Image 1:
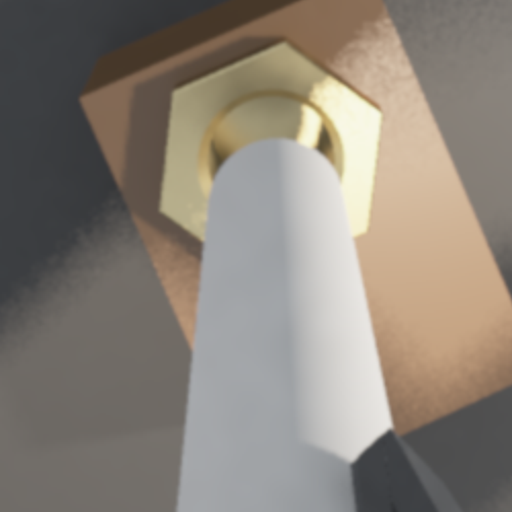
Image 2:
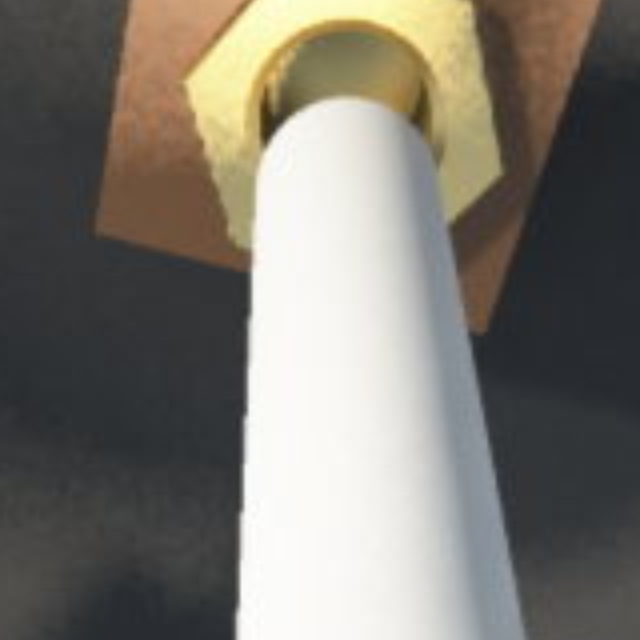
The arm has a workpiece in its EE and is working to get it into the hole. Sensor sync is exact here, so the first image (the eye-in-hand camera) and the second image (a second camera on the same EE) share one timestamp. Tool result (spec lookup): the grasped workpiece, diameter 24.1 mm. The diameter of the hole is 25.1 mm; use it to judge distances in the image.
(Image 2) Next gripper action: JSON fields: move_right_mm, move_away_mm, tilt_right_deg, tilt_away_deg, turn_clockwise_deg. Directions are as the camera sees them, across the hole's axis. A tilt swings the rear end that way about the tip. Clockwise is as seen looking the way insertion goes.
{"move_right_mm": 0.3, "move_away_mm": 0.0, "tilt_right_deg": 0, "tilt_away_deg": 0, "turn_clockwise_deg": 0}
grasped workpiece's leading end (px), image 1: (276, 206)
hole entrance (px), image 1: (271, 162)
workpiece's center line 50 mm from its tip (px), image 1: (283, 333)
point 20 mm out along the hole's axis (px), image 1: (274, 197)
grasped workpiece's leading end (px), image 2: (347, 196)
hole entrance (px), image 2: (346, 130)
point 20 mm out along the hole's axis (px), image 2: (349, 182)
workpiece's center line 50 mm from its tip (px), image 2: (360, 372)
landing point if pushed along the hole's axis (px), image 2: (344, 130)
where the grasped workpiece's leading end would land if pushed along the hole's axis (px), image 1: (273, 161)
